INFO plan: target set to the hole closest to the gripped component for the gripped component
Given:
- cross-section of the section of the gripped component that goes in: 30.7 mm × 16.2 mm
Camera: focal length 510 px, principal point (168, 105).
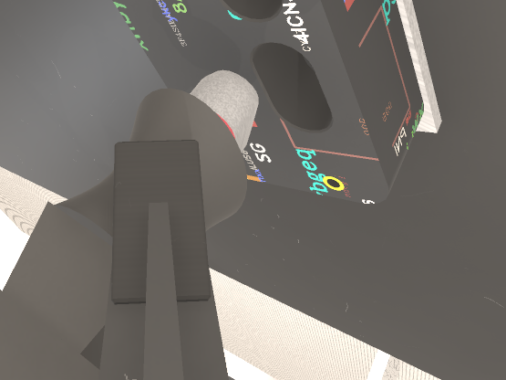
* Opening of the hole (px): (291, 90)
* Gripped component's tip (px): (231, 104)
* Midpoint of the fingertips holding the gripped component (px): (158, 201)
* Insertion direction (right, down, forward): [0.54, -0.70, 0.47]
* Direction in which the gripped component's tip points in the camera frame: [0.57, -0.68, 0.47]
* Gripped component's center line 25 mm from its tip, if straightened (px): (183, 176)
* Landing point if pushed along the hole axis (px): (250, 77)

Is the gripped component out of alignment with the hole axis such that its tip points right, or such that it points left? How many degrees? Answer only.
Right, 2°

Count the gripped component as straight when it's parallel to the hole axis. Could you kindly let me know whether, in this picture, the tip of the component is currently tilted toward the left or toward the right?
The tip is tilted toward the right.

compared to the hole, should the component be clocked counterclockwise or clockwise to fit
counterclockwise

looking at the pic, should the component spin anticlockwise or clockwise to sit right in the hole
anticlockwise

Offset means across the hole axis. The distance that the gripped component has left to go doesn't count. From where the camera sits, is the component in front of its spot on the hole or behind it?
behind

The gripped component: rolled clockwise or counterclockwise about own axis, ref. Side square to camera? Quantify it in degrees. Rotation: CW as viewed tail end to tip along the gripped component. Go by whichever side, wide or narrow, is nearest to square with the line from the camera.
Counterclockwise, 14°
